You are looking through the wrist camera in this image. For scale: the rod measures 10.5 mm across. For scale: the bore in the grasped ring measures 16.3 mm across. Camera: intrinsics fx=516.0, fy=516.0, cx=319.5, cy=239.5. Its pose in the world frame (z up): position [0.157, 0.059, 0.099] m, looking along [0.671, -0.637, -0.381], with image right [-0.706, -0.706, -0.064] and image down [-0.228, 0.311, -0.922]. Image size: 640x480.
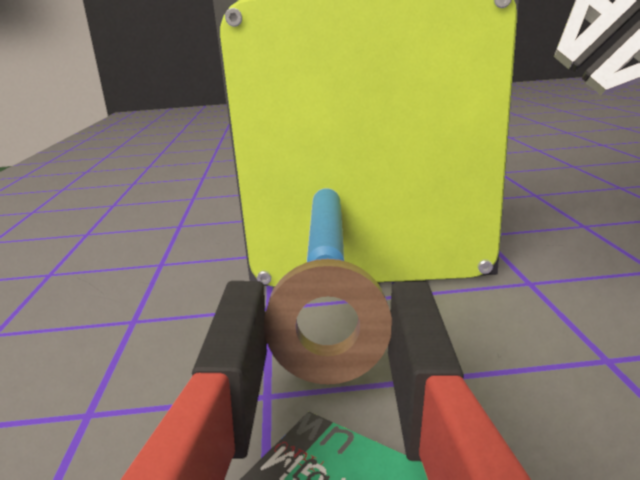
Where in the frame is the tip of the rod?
(325, 265)
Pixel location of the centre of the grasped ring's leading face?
(327, 316)
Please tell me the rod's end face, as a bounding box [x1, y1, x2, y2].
[313, 254, 337, 276]
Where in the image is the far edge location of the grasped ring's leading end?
(326, 371)
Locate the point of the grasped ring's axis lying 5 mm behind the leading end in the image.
(327, 324)
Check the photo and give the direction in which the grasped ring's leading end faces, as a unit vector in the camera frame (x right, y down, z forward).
[0.00, -0.25, 0.97]
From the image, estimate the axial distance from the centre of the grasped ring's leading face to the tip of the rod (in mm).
10.2 mm
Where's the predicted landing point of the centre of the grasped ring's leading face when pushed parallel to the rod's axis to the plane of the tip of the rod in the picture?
(327, 298)
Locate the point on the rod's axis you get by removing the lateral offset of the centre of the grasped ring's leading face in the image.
(325, 283)
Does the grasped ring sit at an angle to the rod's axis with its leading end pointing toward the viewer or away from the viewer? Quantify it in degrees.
away, 7.8°
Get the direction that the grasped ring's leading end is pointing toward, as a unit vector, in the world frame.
[0.71, -0.69, -0.13]
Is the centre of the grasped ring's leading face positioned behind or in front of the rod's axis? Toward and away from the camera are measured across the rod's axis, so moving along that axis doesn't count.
behind
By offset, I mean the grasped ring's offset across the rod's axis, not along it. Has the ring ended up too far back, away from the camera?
Yes
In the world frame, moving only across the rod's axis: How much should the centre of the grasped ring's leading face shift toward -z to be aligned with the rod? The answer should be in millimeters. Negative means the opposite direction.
-10.0
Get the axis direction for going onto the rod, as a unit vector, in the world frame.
[0.69, -0.72, 0.00]
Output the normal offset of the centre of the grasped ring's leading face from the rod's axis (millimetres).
10.0 mm
